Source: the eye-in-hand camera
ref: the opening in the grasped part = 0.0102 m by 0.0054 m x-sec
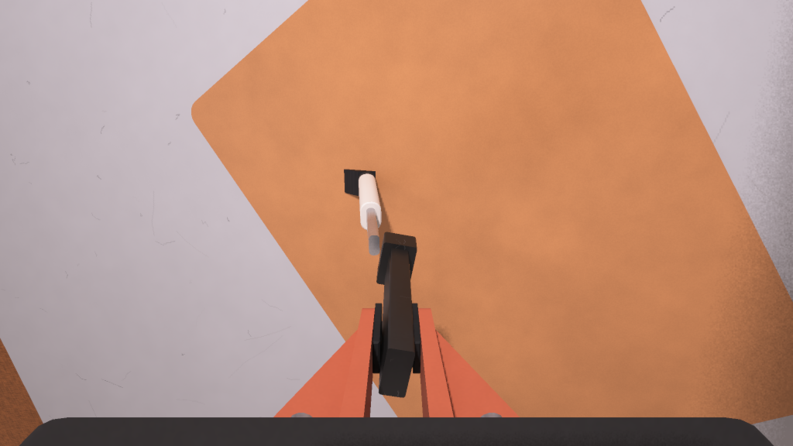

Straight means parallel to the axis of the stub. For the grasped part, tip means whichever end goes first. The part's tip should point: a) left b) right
a
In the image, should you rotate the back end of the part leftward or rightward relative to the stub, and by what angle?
Rightward, 5°
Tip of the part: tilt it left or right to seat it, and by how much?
Left by 5°
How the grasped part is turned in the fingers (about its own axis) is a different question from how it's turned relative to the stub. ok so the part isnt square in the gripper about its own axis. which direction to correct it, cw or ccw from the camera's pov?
ccw
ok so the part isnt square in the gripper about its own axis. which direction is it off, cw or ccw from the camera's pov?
cw
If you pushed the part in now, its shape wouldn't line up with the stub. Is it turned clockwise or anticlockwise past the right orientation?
It's turned clockwise past it.
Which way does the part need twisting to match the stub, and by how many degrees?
Counterclockwise, 10°
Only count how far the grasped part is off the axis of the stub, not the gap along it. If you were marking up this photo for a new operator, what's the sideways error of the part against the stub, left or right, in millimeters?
Right, 9 mm
